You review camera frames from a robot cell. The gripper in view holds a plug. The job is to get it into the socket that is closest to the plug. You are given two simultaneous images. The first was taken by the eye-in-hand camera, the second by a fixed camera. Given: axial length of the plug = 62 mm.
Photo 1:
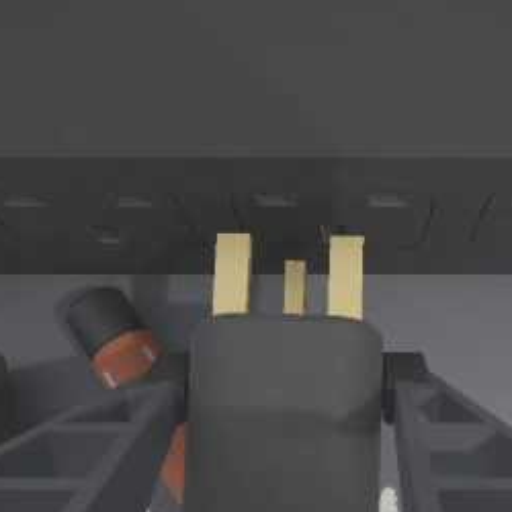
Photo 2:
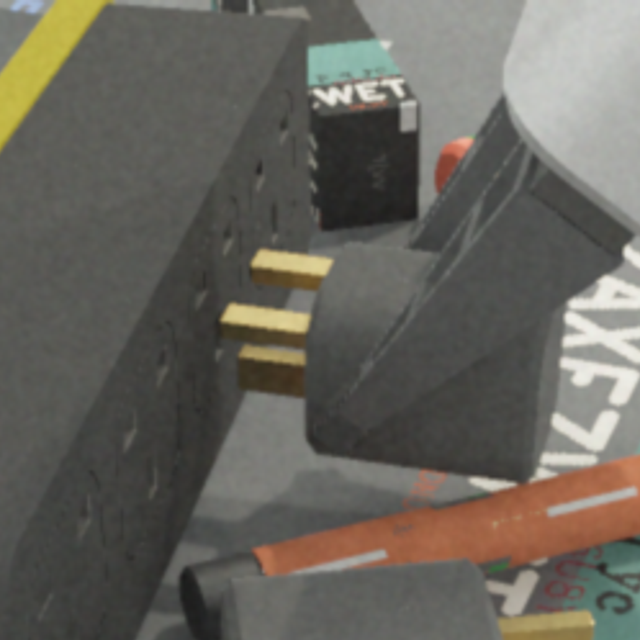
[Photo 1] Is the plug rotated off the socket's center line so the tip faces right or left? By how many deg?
right, 1°

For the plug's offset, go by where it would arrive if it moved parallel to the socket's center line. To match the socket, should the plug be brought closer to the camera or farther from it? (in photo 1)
Closer

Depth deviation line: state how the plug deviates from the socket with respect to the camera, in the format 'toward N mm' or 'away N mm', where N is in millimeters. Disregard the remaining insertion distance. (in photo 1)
away 2 mm

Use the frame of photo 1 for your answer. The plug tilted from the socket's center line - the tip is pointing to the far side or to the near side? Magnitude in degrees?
near side, 2°
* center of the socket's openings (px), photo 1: [333, 220]
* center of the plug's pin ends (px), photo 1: [294, 252]
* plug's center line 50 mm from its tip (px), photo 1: [284, 494]
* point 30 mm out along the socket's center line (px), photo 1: [332, 360]
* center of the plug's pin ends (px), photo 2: [239, 335]
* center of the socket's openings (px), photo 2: [216, 304]
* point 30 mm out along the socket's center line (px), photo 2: [363, 318]
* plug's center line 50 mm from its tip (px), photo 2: [487, 369]
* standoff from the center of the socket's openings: 0.007 m
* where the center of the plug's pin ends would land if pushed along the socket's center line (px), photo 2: [207, 331]
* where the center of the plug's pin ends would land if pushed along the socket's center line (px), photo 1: [294, 223]

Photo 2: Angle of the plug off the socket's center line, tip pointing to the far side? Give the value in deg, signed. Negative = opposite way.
1
